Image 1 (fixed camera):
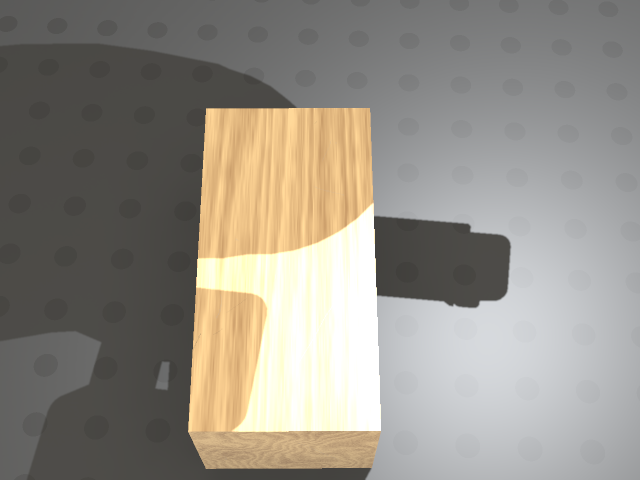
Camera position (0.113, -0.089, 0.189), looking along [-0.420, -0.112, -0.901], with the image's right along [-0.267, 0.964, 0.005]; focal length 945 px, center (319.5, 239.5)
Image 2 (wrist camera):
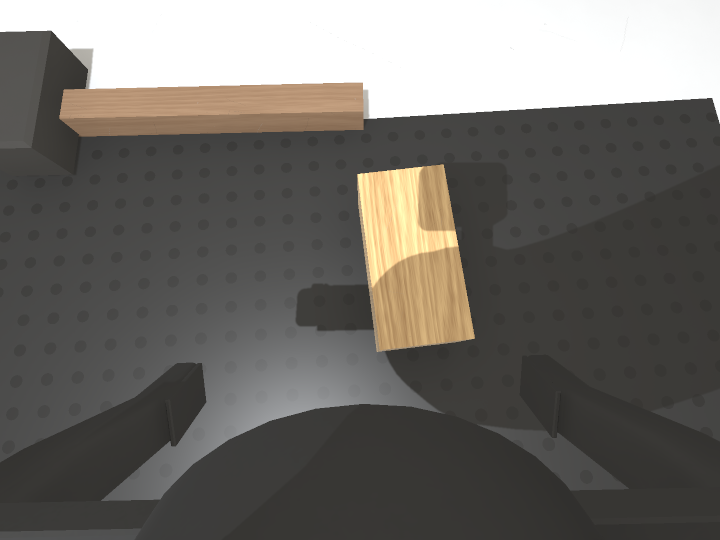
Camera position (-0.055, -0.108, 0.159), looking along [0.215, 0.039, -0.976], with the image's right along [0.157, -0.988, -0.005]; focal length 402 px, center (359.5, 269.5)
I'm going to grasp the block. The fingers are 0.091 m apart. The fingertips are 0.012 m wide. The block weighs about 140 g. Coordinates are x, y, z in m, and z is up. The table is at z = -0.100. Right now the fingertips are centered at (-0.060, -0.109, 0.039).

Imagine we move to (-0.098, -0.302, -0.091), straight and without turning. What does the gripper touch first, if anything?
Nothing

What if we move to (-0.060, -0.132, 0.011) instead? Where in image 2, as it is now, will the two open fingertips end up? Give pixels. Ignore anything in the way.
(297, 388) and (554, 382)

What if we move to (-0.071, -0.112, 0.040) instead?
(204, 425) and (529, 418)
